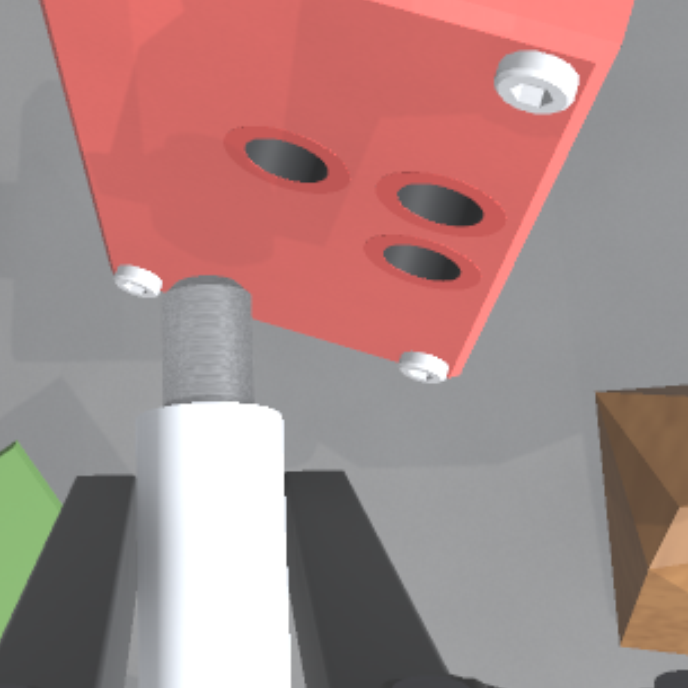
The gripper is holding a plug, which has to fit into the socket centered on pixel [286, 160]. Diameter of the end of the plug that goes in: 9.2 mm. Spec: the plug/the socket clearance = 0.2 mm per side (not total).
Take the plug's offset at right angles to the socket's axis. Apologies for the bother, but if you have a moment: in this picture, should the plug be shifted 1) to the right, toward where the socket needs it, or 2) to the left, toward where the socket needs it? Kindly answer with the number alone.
1
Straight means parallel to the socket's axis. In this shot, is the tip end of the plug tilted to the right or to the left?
It's tilted to the left.
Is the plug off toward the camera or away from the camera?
toward the camera
